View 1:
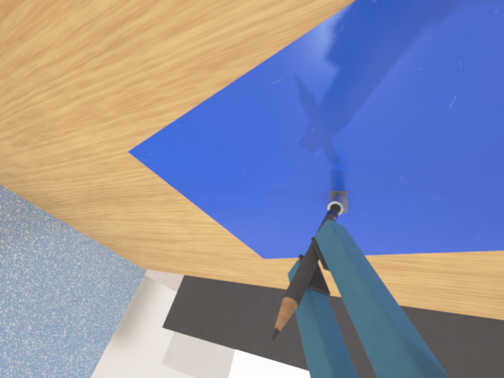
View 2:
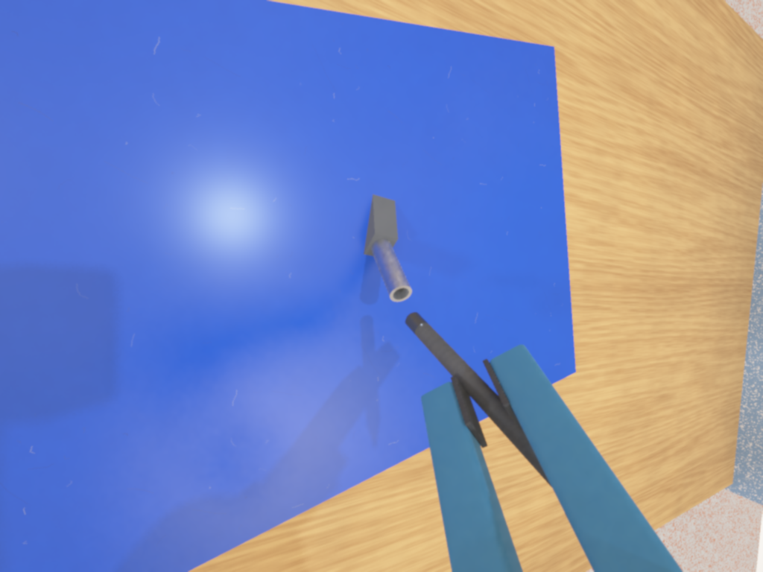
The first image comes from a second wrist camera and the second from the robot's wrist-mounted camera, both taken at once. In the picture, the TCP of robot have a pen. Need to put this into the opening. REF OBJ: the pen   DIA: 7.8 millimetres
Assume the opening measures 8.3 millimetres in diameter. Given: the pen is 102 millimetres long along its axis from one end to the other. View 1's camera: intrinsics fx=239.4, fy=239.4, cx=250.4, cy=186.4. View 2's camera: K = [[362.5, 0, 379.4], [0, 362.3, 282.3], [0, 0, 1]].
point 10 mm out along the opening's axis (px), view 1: (334, 212)
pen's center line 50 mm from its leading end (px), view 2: (485, 397)
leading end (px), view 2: (411, 317)
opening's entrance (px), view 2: (400, 293)
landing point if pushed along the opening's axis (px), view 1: (334, 208)
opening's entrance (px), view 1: (335, 208)
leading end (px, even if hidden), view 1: (333, 213)
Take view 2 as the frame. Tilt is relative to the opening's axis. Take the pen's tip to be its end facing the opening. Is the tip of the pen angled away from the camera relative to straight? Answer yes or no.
yes
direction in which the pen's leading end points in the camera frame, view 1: [0.49, -0.39, 0.78]
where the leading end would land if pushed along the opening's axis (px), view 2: (401, 294)
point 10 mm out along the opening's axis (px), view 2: (407, 309)
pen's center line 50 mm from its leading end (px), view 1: (312, 256)
